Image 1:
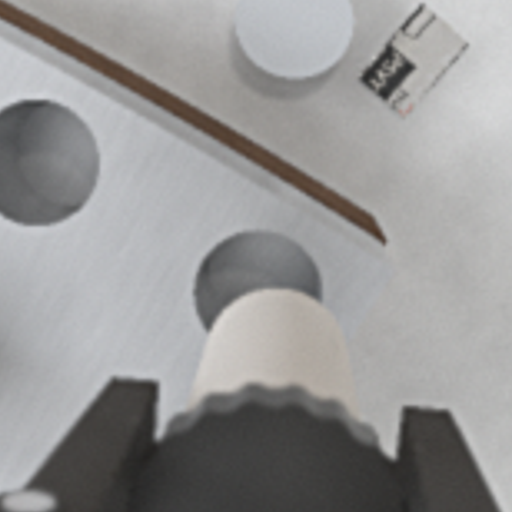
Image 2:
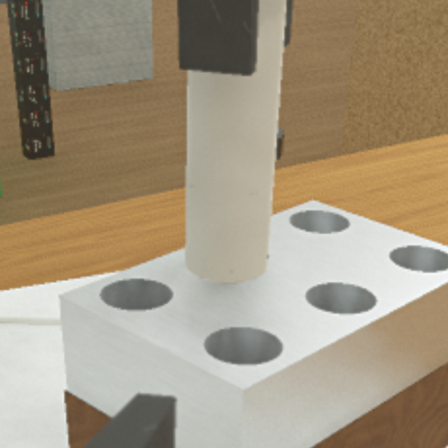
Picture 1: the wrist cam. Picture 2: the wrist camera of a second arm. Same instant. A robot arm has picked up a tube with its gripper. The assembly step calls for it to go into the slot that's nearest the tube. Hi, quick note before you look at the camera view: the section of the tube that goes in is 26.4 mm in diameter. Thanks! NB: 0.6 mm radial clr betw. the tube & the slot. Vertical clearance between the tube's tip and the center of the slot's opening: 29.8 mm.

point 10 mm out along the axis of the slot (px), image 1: (256, 303)
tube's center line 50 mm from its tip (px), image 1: (272, 438)
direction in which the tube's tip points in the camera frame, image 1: [0.11, -0.36, 0.93]
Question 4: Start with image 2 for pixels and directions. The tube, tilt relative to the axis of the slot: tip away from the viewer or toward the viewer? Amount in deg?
away, 1°
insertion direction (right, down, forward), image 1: [0.12, -0.37, 0.92]
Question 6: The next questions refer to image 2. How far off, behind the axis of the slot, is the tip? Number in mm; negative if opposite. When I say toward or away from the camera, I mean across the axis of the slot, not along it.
-3.4
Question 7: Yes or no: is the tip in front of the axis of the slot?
yes
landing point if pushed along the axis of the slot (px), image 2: (223, 349)
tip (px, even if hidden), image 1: (276, 357)
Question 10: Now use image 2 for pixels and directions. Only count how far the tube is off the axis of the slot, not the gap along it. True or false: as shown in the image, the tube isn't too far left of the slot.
False
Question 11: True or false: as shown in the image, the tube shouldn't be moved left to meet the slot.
True
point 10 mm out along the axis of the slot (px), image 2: (244, 319)
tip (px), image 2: (226, 267)
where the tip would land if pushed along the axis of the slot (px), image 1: (279, 322)
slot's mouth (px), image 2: (243, 345)
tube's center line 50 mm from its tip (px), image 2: (233, 103)
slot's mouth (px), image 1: (258, 294)
